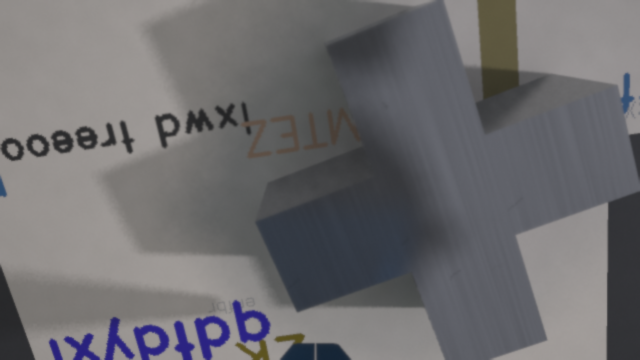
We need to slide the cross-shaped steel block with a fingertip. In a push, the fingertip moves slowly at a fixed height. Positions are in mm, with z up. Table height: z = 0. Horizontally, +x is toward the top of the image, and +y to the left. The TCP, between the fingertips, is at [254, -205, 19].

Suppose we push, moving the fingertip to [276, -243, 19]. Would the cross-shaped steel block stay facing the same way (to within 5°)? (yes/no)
no

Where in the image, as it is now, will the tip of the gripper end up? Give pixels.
[494, 255]
